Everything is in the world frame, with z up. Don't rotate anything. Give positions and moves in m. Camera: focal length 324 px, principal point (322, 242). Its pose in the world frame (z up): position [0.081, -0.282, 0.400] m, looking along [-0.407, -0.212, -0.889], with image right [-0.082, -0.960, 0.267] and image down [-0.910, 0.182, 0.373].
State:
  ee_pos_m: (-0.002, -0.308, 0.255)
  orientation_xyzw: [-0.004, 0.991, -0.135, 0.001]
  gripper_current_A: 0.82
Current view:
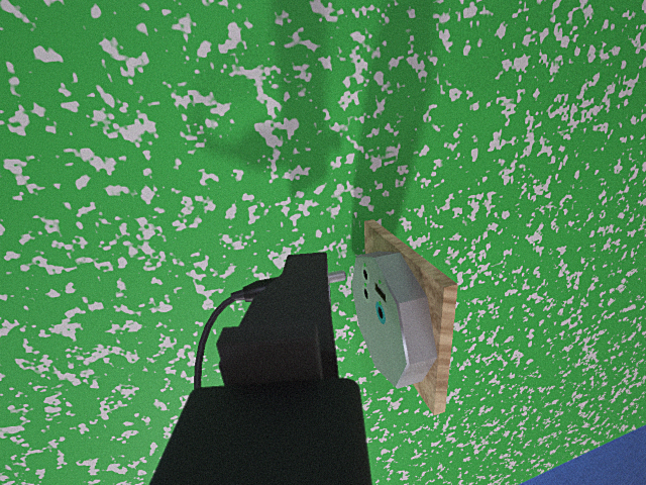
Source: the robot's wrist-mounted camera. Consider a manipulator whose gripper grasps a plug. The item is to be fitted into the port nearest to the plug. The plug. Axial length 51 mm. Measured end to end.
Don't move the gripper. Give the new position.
(-0.002, -0.308, 0.255)
